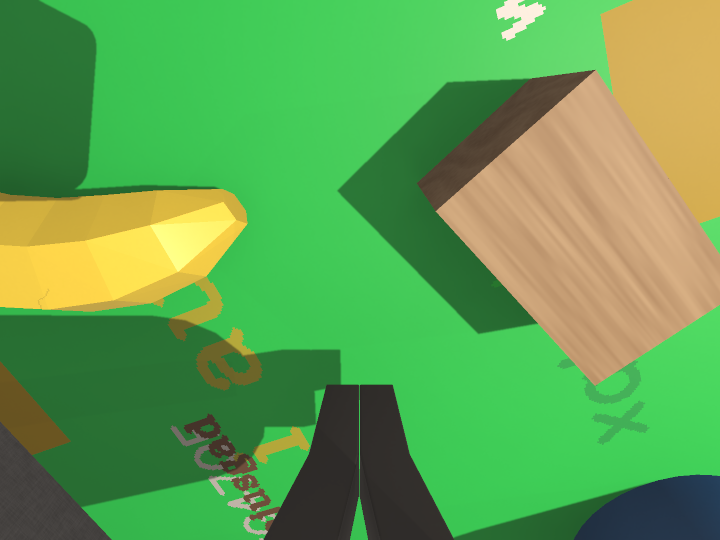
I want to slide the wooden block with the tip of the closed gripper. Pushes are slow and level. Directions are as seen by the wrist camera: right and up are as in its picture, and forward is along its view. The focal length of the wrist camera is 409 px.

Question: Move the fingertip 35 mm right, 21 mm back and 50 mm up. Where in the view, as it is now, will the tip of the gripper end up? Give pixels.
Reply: (515, 213)

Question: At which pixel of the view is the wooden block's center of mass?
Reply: (562, 230)

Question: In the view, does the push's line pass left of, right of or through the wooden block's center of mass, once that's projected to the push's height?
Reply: Left of it

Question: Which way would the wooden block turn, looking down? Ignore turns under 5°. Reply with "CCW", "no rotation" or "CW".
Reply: CW
